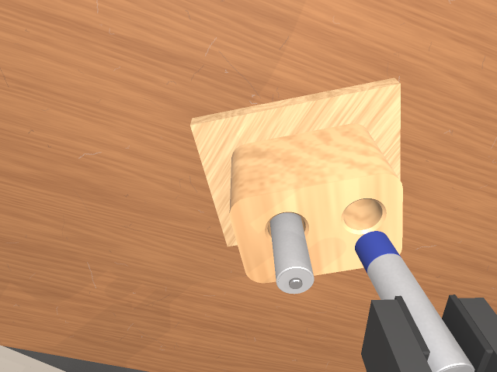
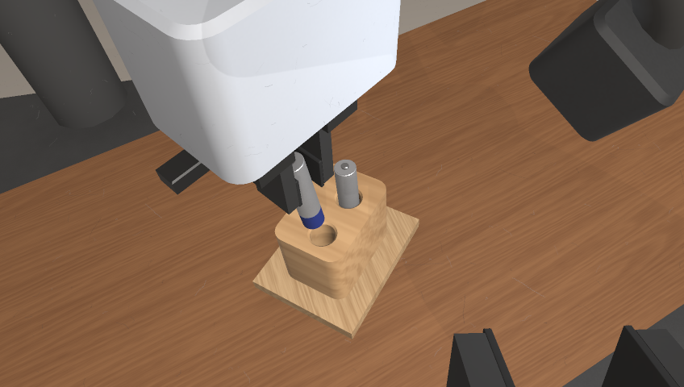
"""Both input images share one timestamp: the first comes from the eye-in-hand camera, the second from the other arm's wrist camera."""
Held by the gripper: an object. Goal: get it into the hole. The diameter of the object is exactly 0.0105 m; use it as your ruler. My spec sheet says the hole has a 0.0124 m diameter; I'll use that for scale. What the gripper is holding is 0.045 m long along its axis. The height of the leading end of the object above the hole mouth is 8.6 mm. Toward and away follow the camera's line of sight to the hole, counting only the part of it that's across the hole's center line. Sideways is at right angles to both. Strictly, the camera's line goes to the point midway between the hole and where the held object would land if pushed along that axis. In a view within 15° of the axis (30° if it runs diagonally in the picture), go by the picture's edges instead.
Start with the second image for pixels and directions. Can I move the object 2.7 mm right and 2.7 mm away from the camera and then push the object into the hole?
No. That move goes the wrong way. Tilt the object's tail end 5° right and 4° away from the camera, pivoting on its tip. Move the object 2.7 mm right and 2.7 mm toward the camera. Then slide it straight in.
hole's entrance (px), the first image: (363, 216)
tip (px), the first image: (371, 243)
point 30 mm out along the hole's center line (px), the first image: (395, 288)
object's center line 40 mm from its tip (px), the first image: (441, 362)
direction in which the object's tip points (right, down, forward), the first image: [-0.13, -0.53, 0.84]
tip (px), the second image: (313, 219)
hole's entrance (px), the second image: (322, 233)
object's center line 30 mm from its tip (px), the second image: (298, 182)
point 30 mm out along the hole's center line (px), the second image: (314, 194)
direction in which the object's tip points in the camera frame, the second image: [0.15, 0.56, 0.81]
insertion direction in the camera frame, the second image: [0.08, 0.63, 0.77]
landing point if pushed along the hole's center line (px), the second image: (315, 230)
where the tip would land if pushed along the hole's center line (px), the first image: (363, 226)
